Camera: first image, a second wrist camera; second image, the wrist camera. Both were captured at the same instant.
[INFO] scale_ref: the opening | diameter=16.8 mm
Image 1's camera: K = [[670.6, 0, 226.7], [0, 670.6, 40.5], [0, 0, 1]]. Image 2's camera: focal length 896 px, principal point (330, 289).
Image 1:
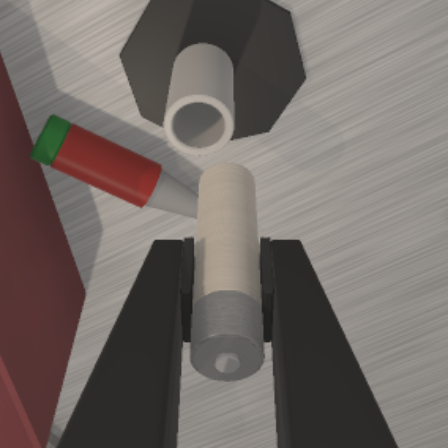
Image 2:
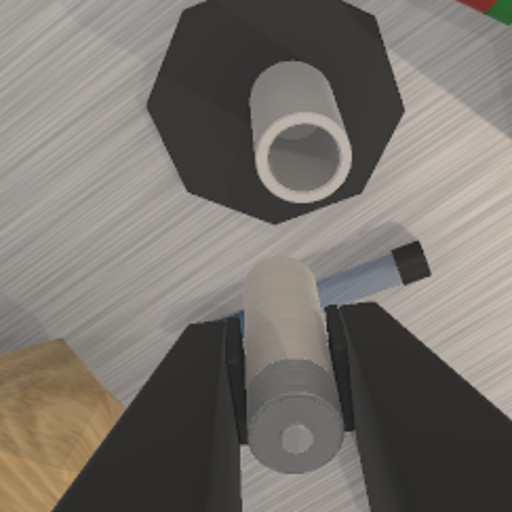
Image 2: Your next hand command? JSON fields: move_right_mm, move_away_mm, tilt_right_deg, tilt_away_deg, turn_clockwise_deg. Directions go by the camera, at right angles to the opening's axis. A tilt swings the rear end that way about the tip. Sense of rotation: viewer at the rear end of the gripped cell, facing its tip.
{"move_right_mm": 9.5, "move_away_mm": -8.1, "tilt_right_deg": 0, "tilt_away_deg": 5, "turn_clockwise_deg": 0}
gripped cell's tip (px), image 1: (227, 183)
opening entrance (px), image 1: (198, 126)
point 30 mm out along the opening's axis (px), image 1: (194, 182)
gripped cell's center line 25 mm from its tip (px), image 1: (227, 258)
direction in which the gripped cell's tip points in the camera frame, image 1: [0.00, -0.48, 0.88]
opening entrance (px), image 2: (303, 159)
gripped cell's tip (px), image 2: (279, 289)
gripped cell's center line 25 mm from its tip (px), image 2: (287, 351)
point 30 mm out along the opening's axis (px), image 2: (316, 216)
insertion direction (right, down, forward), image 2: [-0.11, -0.51, 0.85]
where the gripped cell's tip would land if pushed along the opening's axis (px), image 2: (269, 197)
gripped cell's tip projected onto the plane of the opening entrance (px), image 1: (227, 102)
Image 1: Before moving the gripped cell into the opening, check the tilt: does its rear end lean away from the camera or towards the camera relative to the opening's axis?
away
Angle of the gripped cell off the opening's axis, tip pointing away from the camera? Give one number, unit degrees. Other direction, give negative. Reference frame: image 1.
-5.3
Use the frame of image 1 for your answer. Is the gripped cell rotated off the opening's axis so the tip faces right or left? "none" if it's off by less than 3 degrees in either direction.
none
